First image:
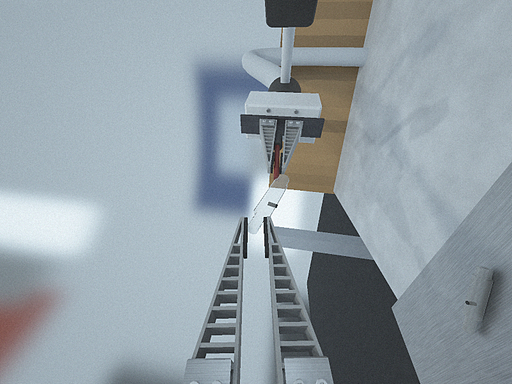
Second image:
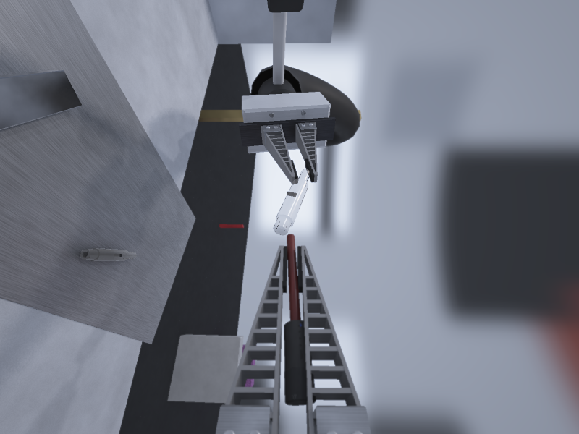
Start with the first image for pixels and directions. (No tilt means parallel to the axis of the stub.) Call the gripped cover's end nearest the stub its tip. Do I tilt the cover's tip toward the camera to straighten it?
Yes.
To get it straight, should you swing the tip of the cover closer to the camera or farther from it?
closer
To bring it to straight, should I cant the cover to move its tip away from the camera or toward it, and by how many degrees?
Tip toward the camera, 5.9°
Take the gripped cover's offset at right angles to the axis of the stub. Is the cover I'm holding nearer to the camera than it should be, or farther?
It's nearer than it should be.
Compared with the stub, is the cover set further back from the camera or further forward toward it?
Further forward
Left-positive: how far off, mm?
-6.7 mm
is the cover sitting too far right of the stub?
yes
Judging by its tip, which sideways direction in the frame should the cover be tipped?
Left
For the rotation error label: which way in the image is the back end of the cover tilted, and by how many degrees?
Left, 20.0°
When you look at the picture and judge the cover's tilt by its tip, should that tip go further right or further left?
The tip should go further left.
